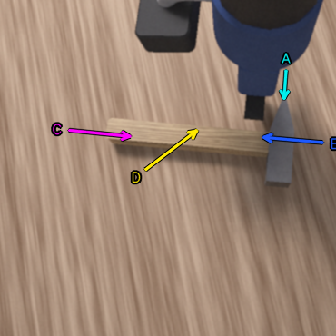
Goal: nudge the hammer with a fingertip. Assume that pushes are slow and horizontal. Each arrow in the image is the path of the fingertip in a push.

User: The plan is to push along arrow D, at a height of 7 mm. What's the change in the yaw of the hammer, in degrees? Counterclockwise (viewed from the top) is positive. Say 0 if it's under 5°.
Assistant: -19
